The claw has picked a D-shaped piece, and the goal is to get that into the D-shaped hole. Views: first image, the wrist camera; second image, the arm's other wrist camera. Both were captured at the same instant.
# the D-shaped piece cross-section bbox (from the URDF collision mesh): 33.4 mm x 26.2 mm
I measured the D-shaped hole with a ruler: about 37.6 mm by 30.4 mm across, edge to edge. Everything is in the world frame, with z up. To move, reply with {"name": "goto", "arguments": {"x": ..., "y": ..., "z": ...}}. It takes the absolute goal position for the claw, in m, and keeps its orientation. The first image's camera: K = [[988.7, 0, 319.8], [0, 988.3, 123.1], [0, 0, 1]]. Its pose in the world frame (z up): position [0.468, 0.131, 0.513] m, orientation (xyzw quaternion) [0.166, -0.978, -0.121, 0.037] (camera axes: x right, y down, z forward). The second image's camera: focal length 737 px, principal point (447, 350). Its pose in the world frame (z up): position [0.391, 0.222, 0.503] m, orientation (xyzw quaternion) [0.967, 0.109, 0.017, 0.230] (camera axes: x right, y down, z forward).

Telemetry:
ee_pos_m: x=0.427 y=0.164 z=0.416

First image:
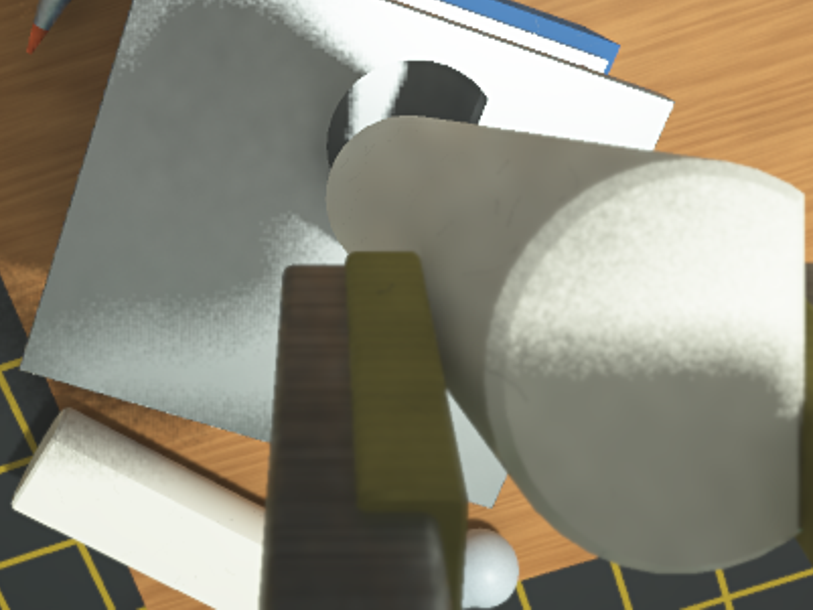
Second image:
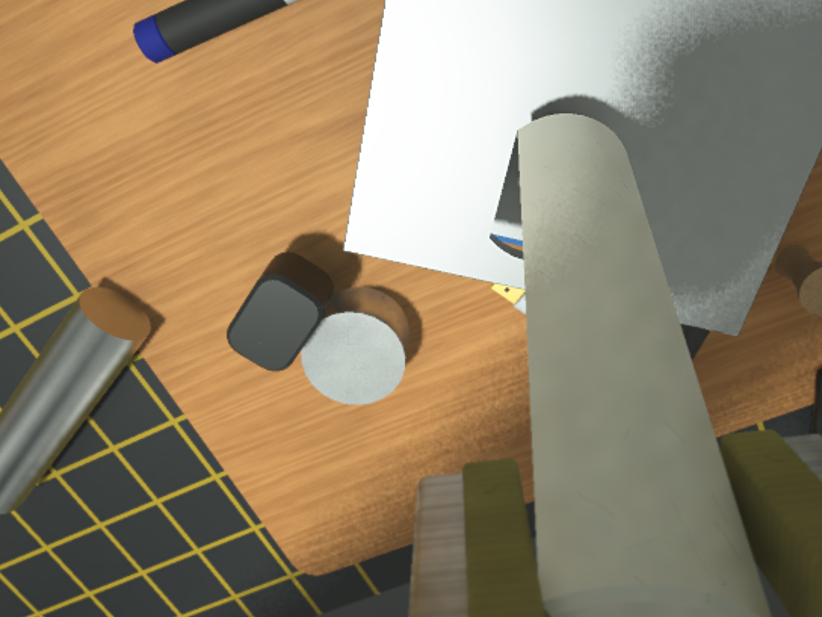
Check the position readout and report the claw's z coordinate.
0.416 m
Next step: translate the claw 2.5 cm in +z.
{"name": "goto", "arguments": {"x": 0.427, "y": 0.164, "z": 0.441}}
